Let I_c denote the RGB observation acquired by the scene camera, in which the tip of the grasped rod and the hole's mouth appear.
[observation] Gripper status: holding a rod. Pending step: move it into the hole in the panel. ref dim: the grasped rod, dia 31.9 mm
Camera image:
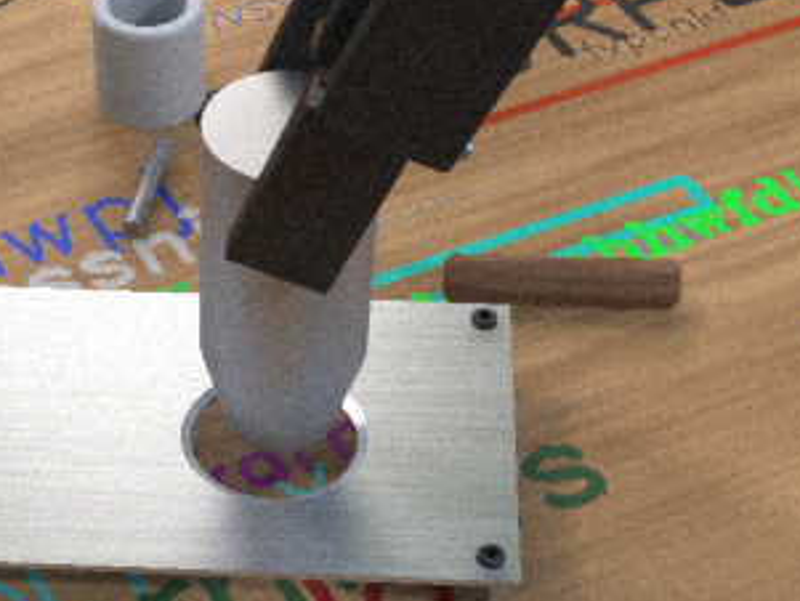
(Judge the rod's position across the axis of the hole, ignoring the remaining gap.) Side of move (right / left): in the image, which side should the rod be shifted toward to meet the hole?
Left

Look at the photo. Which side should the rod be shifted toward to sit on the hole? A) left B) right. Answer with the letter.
A

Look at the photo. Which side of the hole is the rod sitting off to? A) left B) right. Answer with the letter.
B
